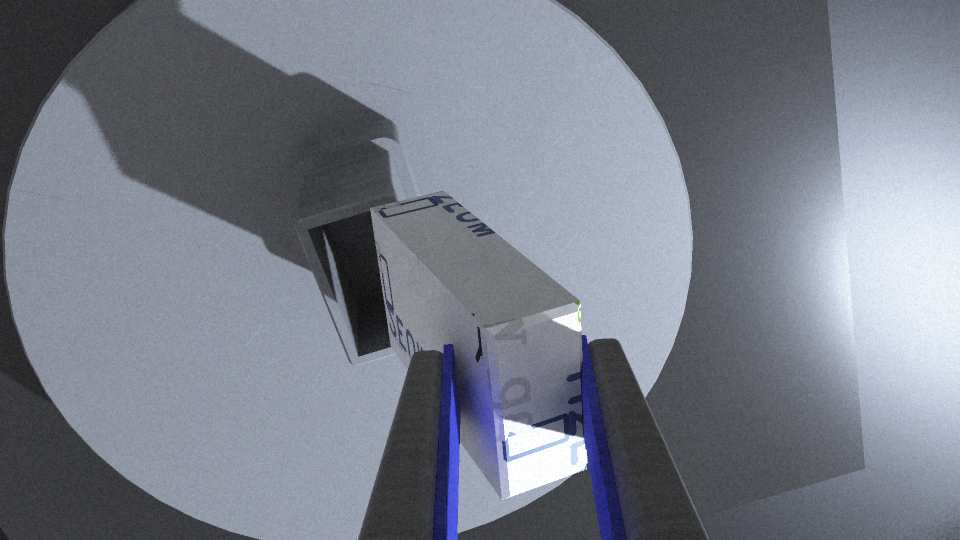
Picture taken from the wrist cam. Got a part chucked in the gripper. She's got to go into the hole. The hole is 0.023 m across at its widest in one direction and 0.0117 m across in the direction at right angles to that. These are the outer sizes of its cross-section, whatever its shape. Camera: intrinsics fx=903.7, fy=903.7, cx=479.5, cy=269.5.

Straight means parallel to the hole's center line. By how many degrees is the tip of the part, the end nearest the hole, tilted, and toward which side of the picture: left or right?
17° to the left

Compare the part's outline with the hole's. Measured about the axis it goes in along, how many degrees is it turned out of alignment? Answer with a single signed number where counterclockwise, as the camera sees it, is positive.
-11 degrees

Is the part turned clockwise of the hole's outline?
Yes.

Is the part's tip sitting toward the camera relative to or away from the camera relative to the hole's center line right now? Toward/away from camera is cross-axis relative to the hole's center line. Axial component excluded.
Toward

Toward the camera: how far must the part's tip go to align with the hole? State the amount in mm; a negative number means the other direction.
-4

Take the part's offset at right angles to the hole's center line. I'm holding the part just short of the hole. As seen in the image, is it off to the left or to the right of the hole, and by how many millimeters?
To the right, 7 mm

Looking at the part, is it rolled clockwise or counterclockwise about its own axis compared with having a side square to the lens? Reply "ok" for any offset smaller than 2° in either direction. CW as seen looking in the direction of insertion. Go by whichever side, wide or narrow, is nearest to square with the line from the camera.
Clockwise

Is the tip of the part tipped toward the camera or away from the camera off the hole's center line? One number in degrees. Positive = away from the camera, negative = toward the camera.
3

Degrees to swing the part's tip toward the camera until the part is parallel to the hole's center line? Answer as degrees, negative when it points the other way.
3
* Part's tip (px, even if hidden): [414, 268]
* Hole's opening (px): [371, 284]
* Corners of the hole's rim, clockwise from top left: [307, 229], [384, 206], [430, 335], [358, 356]
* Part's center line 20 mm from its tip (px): [467, 325]
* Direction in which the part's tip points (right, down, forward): [-0.40, -0.37, 0.84]
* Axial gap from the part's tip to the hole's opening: 3 mm
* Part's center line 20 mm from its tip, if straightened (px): [424, 338]
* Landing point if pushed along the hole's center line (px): [413, 259]
